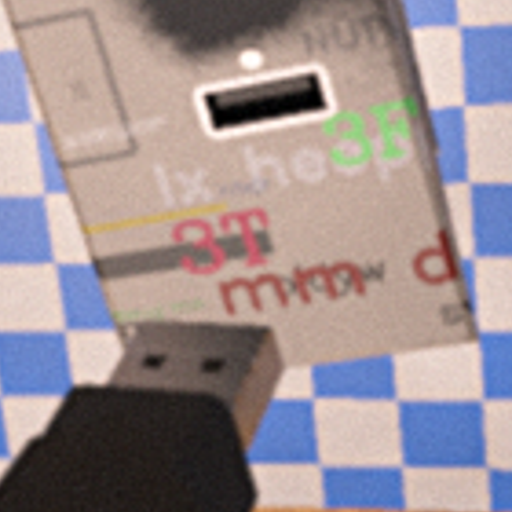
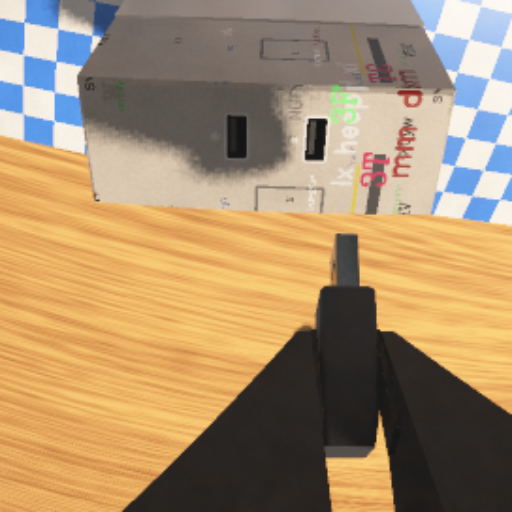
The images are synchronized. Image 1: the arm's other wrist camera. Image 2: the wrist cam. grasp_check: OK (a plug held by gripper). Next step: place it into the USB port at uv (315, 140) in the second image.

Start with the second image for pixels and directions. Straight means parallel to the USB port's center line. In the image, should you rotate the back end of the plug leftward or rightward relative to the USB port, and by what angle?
Rightward, 4.0°

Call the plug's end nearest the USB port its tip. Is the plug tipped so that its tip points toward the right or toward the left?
Its tip points toward the right.

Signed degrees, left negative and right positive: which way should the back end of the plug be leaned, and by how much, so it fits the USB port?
+4.0°

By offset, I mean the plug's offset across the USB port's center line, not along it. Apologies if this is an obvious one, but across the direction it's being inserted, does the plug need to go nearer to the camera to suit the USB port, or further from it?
nearer

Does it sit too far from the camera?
Yes.

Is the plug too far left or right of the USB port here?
right

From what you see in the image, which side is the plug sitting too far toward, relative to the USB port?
The right

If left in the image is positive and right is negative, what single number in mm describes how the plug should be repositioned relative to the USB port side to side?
+3.8 mm

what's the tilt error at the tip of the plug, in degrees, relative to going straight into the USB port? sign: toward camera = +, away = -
+17.3°

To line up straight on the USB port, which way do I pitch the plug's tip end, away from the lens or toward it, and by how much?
Away from the lens, 17.3°

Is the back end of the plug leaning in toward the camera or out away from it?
away
